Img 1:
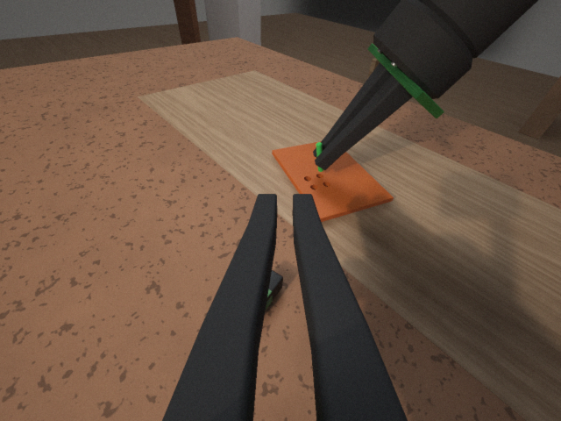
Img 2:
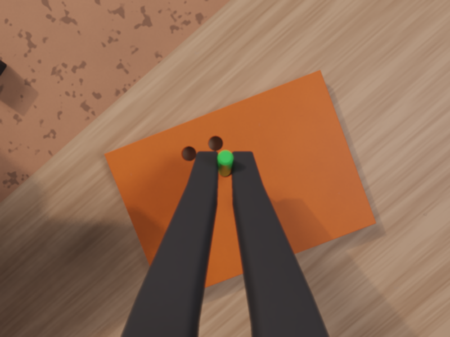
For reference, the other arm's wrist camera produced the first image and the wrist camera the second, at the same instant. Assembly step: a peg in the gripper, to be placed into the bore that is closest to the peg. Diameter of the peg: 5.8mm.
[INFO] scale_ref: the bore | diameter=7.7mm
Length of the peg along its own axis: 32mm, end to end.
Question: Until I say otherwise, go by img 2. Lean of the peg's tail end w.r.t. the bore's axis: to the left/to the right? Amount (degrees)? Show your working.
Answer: Leading end at (224, 170)
30 mm back along its center line: (225, 158)
If it were straight, that would be at (224, 175)
The difference has a component of 0.9 px to the right
At about 2.64 px/mm, that's 0.9 / 2.64 = 0.3 mm
Its tail end leans asin(0.3 / 30) = 1° that way, so its leading end points to the left
So: 1 deg right

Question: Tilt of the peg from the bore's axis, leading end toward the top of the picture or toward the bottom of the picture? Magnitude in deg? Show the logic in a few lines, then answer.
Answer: Leading end at (224, 170)
30 mm back along its center line: (225, 158)
If it were straight, that would be at (224, 175)
The difference has a component of 16.6 px toward the top of the picture
At about 2.64 px/mm, that's 16.6 / 2.64 = 6.3 mm
Its tail end leans asin(6.3 / 30) = 12° that way, so its leading end points toward the bottom of the picture
So: 12 deg down
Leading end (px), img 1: (320, 170)
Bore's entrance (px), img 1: (319, 175)
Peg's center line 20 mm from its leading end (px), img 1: (319, 154)
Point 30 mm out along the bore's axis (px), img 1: (324, 151)
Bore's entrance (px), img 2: (225, 170)
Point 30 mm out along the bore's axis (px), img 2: (226, 174)
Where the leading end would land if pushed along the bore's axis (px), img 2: (224, 169)
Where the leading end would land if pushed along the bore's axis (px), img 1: (319, 176)
